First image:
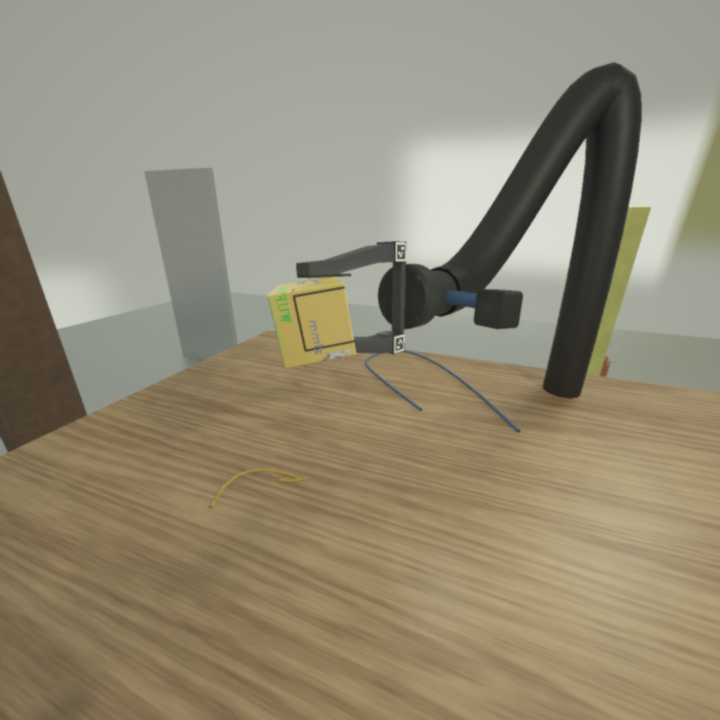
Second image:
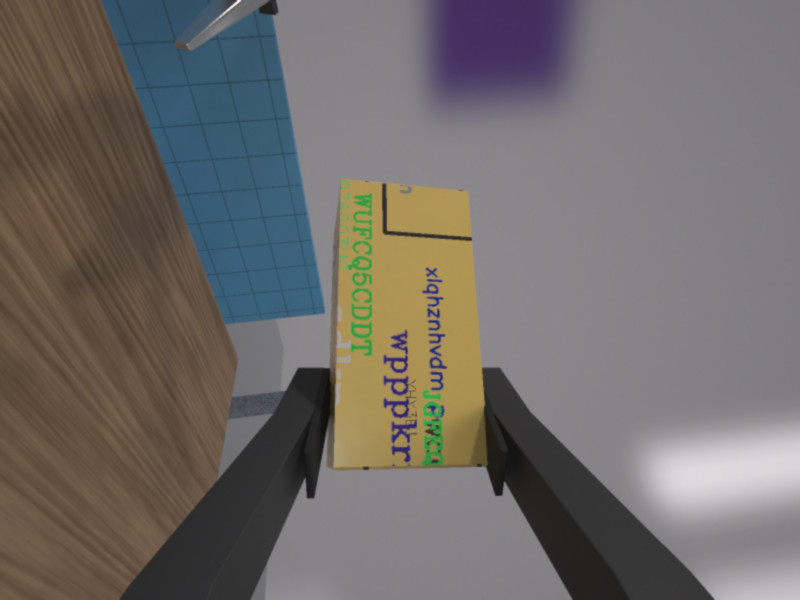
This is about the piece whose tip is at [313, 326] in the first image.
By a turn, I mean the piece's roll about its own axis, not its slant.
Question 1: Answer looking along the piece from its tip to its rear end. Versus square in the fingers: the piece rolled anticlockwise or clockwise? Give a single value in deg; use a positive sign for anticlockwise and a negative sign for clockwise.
9
